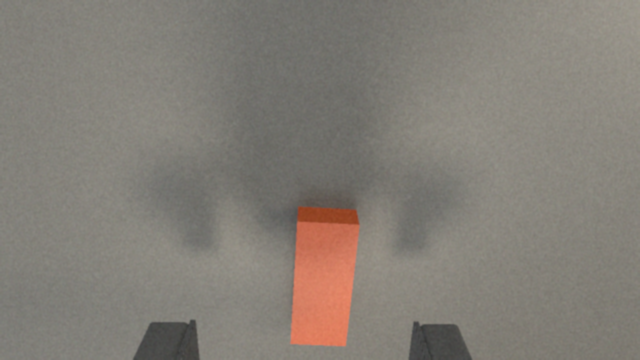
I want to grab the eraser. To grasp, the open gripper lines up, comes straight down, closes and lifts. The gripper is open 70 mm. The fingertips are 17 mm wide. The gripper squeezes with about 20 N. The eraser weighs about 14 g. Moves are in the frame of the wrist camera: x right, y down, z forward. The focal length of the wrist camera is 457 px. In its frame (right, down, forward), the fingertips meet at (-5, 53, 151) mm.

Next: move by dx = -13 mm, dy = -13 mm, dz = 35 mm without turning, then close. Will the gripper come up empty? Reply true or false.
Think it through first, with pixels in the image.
Open fingertips: (188, 278) and (361, 280)
Their height above the table: 7 mm
Way in: clear.
The fingers overlap it by 6 mm from their tips.
Width at the pads: 23 mm
Once gripped, the pads press on it head-on.
Weight: about 14 g
Center of mass: (322, 278), 0 mm horizontally from the middle of where it's gripped
The pads can hold that.
Answer: false
